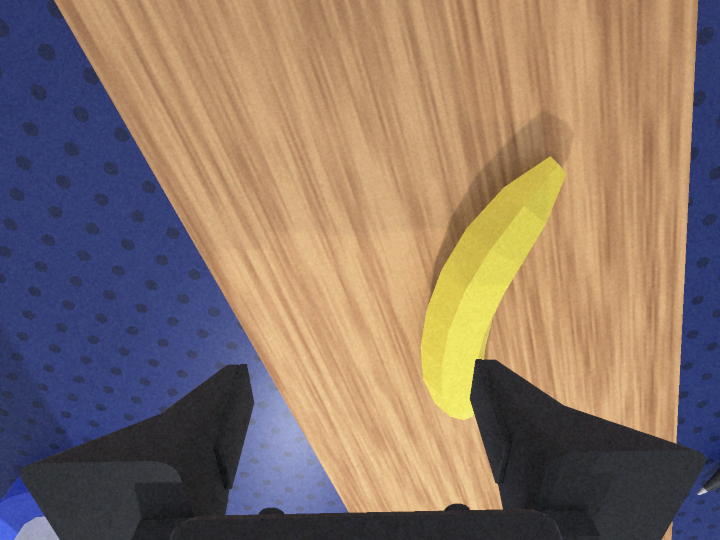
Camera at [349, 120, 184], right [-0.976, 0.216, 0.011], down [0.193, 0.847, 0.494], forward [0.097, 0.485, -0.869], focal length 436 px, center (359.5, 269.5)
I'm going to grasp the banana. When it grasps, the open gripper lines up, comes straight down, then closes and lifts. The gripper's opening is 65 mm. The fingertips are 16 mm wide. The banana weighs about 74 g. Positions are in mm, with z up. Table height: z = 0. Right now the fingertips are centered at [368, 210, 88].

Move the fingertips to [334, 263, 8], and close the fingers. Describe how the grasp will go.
It's held firmly, and lifts cleanly.
